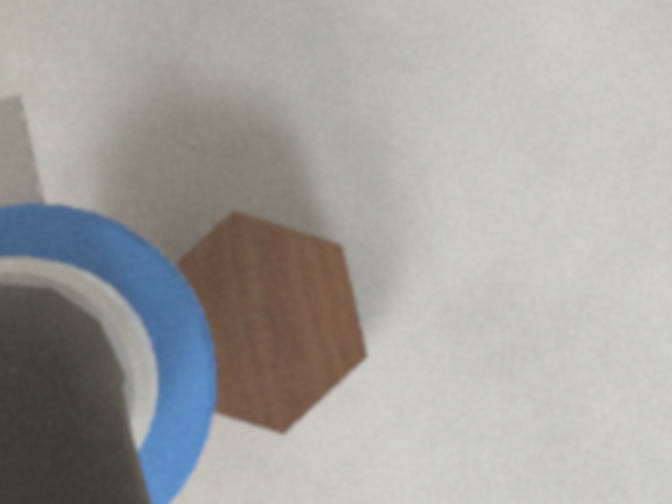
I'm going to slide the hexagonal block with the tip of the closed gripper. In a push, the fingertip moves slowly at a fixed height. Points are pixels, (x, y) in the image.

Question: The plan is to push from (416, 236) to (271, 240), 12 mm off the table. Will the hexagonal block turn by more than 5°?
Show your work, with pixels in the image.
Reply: In the image, it goes mostly left.
The center of mass is at (257, 321).
The push's line passes above the center of mass.
Pushing left, above the center of mass, turns it counterclockwise.
Answer: Yes.
